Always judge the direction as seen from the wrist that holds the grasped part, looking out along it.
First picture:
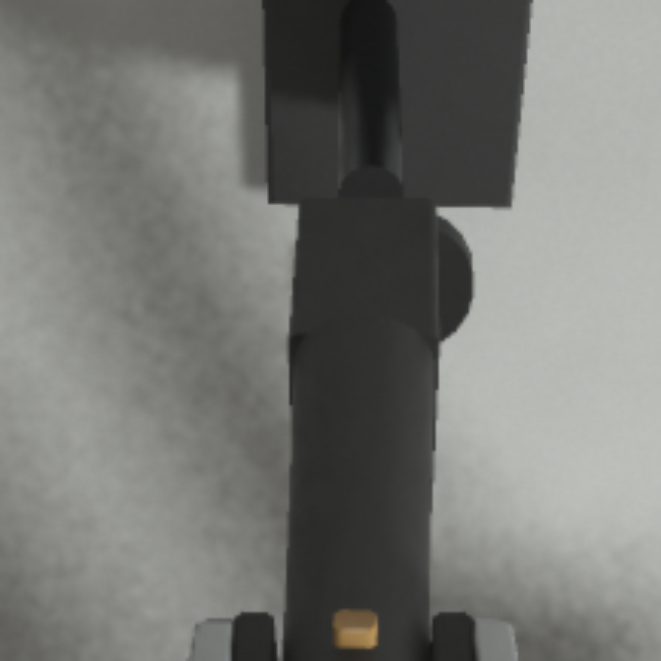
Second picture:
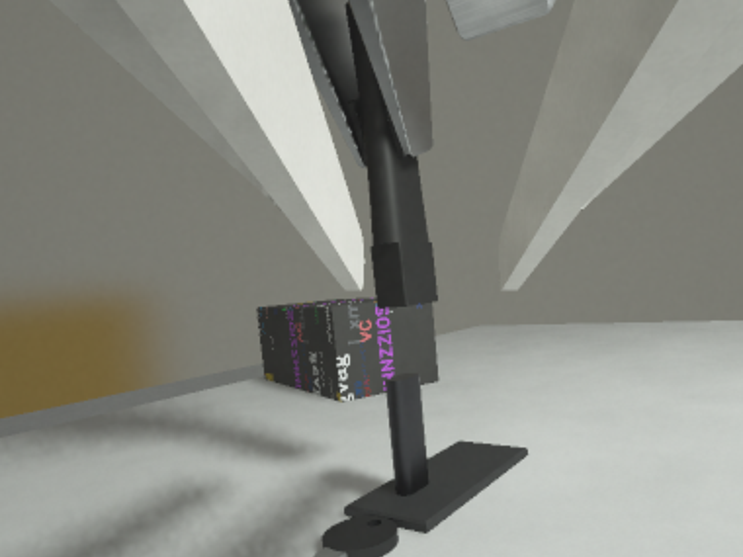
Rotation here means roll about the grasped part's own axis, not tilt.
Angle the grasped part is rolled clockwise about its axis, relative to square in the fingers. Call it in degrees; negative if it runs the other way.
0.0
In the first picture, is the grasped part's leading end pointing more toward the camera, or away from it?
away
